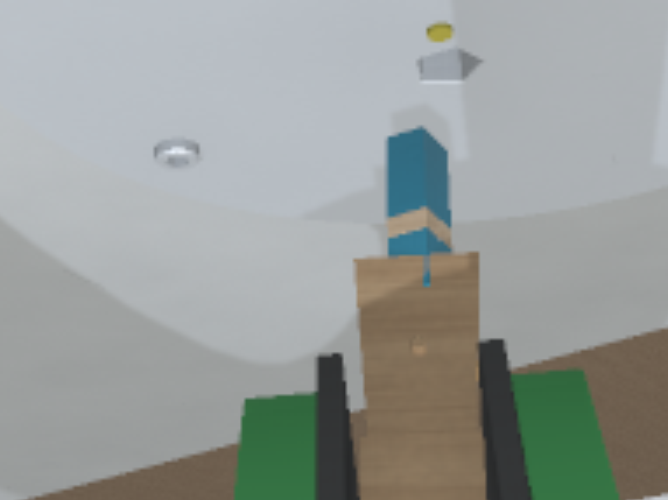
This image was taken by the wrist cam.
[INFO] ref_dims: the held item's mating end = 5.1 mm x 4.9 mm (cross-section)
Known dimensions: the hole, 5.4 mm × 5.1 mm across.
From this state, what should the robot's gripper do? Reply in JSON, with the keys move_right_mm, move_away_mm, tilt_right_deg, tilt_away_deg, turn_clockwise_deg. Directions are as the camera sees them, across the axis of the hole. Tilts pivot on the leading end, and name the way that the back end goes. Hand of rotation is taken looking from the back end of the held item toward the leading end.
{"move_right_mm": 3.2, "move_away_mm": -1.1, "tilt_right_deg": 2, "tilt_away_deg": 21, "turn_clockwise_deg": -6}
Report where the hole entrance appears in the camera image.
[448, 66]
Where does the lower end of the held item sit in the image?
[414, 150]
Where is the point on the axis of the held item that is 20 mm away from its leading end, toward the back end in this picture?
[419, 343]
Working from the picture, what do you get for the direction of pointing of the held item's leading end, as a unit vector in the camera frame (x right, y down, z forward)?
[-0.01, -0.87, 0.50]
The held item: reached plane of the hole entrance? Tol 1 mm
no
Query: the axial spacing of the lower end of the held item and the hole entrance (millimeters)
6
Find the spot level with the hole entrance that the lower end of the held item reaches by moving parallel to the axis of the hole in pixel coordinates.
[408, 77]
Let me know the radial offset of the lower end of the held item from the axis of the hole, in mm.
3
